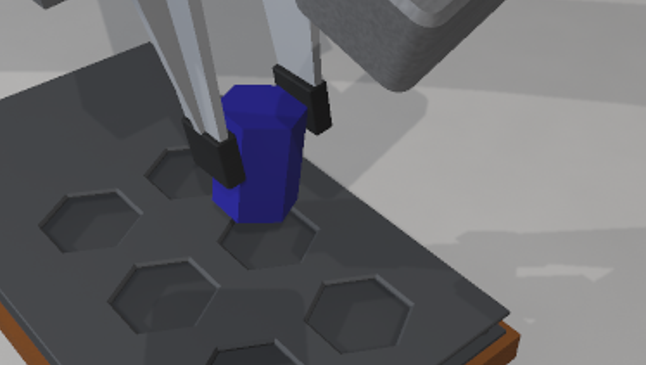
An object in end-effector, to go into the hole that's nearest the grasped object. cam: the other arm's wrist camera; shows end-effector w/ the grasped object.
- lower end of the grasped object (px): (255, 199)
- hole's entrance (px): (269, 235)
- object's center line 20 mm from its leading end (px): (259, 145)
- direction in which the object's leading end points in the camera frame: [-0.15, 0.72, 0.67]
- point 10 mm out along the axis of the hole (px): (267, 211)
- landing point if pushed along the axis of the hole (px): (258, 226)
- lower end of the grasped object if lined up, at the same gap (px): (266, 207)
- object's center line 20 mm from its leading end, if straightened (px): (250, 147)

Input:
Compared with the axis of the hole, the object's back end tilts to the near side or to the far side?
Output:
far side

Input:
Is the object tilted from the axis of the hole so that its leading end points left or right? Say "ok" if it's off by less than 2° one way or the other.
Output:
left

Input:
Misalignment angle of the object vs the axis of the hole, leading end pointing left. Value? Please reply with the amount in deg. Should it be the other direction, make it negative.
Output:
8

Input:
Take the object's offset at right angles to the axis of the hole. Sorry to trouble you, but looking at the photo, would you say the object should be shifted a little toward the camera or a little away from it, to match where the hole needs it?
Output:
toward

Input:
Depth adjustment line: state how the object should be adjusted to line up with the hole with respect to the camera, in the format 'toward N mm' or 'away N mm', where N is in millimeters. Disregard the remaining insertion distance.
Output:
toward 4.5 mm
